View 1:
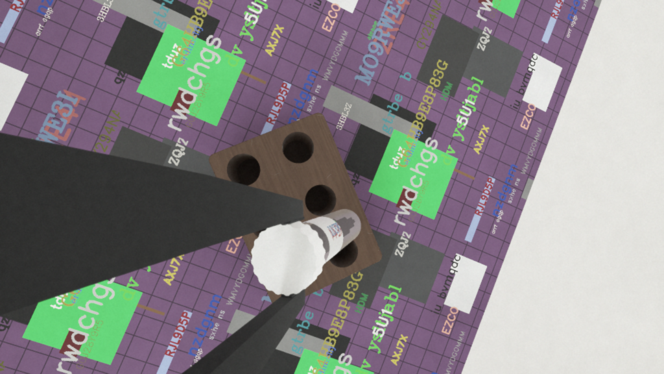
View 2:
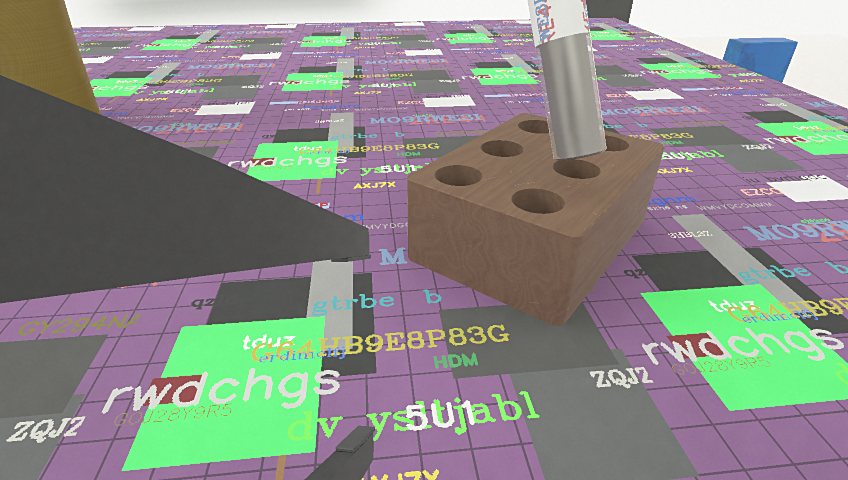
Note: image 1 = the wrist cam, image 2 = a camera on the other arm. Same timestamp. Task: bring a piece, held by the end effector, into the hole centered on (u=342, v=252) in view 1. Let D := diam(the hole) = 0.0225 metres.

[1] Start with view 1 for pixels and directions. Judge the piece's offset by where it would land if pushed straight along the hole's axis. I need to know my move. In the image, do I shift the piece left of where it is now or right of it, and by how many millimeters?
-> Right of it, 0.9 mm

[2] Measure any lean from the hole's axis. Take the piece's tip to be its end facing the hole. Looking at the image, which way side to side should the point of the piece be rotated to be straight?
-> Left

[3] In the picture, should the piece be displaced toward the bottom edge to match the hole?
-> Yes

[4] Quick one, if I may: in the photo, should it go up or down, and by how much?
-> Down, 21.4 mm
